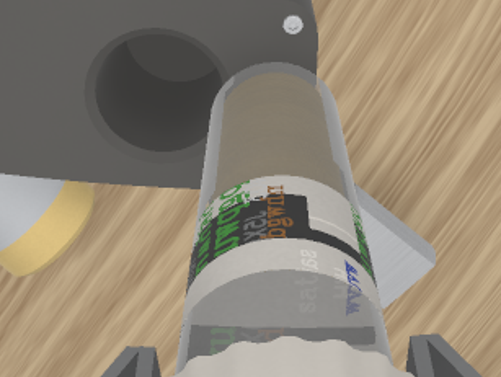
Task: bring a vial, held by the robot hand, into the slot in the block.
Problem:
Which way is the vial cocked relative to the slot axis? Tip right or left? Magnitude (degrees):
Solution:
0.0°
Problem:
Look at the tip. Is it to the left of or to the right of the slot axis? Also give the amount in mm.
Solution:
Right, 24.9 mm
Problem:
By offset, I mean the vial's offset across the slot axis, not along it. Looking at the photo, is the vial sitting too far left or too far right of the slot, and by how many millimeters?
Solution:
Too far right, 24.9 mm
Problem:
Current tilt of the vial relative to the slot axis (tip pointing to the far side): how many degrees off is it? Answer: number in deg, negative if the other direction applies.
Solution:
0.0
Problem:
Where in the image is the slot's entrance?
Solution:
(158, 98)
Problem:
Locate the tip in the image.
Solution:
(274, 118)
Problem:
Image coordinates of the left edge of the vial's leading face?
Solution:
(217, 112)
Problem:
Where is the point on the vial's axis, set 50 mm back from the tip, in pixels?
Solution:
(279, 247)
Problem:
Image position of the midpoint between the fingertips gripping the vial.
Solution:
(283, 361)
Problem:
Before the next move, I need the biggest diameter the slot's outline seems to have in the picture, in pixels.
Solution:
131 px
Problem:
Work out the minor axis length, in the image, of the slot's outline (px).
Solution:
117 px
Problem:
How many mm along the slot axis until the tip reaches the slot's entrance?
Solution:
6.3 mm
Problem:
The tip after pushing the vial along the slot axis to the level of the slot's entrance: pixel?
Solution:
(273, 106)
